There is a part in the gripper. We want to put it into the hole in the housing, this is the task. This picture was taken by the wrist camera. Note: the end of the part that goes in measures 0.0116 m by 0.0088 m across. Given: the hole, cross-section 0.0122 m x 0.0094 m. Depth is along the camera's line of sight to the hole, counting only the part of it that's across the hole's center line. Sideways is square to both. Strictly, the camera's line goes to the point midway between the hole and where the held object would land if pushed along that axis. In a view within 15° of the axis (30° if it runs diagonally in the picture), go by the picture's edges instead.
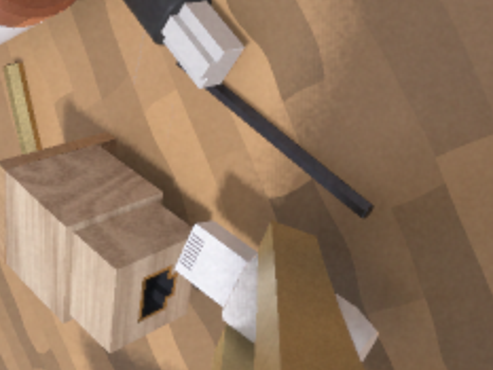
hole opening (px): [154, 294]
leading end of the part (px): [193, 244]
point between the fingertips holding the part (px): [263, 293]
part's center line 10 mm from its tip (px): [228, 270]
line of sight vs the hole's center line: 58 degrees
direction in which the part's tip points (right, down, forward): [-0.76, -0.46, 0.46]
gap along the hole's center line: 8.0 mm
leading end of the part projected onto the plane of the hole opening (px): [168, 225]
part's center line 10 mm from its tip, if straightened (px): [226, 268]

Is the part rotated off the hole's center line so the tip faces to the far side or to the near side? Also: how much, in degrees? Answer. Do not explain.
7 degrees to the near side

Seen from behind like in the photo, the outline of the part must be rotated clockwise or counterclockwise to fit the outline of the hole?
counterclockwise

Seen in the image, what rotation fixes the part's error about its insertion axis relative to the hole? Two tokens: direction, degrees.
anticlockwise 17

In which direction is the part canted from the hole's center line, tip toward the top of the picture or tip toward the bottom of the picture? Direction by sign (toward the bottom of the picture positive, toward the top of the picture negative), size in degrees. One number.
-1

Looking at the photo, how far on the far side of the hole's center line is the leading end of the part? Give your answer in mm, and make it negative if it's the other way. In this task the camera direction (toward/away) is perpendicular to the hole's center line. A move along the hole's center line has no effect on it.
-13.2

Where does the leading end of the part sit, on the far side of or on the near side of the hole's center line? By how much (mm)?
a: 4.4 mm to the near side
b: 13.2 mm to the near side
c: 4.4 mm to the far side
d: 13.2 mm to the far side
b
